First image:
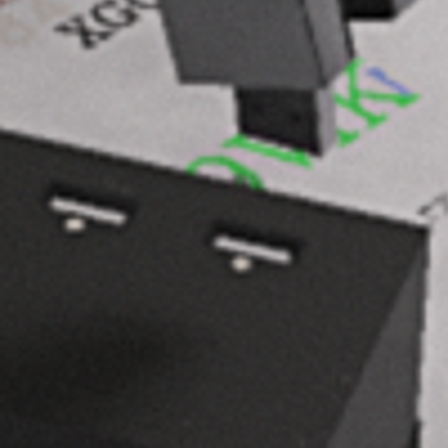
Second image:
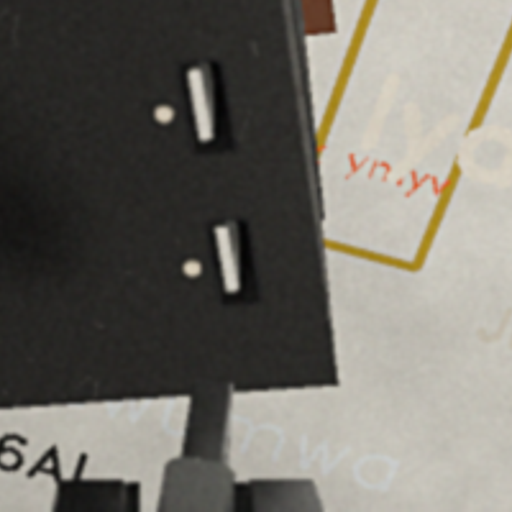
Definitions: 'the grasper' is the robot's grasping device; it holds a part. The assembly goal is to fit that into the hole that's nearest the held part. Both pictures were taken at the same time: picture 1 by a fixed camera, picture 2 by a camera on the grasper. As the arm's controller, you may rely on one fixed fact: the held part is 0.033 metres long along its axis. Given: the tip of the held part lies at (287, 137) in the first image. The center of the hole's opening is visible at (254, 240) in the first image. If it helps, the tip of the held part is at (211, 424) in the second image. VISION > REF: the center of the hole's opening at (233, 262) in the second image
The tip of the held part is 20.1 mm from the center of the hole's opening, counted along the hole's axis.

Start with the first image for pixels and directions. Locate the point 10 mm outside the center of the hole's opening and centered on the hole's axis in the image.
(256, 179)

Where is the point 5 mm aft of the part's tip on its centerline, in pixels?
(284, 106)

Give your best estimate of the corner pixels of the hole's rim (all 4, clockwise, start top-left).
(214, 218), (307, 240), (295, 263), (201, 241)

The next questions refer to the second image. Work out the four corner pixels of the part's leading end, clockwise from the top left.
(193, 376), (233, 381), (230, 471), (190, 465)

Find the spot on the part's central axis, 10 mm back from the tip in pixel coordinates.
(201, 496)

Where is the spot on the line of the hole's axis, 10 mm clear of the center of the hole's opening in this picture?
(233, 320)

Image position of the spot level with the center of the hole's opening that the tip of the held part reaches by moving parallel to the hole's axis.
(214, 296)

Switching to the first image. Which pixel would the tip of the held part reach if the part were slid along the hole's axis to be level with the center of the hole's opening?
(282, 264)

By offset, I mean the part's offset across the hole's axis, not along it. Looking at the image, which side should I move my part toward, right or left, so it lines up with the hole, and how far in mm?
Left, 4 mm

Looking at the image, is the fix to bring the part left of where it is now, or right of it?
The fix is to bring it left.

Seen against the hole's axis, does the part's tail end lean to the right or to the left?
left

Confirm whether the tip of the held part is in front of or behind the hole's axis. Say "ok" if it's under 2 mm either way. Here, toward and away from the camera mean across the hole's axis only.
in front

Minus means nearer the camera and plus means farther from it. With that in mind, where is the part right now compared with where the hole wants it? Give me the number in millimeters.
-4 mm

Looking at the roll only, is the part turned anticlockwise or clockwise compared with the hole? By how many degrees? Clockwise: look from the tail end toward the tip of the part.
clockwise, 9.7°

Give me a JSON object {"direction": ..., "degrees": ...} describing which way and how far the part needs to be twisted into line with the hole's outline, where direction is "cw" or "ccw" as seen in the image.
{"direction": "ccw", "degrees": 9.7}
